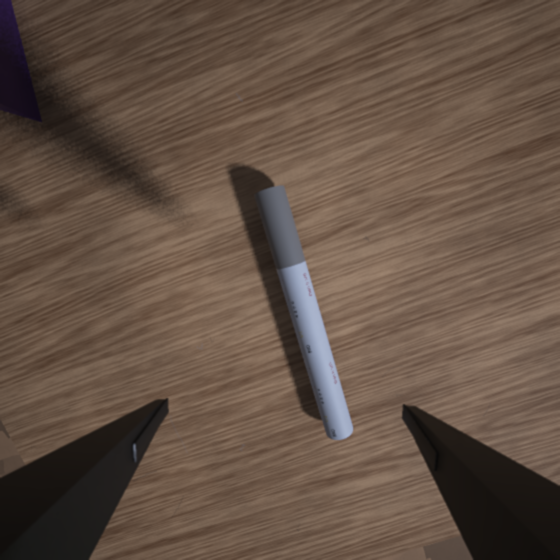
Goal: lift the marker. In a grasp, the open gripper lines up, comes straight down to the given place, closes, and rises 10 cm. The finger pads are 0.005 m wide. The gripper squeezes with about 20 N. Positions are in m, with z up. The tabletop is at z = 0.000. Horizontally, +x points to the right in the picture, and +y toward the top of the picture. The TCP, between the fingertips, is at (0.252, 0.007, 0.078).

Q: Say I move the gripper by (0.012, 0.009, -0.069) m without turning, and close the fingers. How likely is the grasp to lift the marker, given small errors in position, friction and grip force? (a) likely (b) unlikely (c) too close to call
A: c
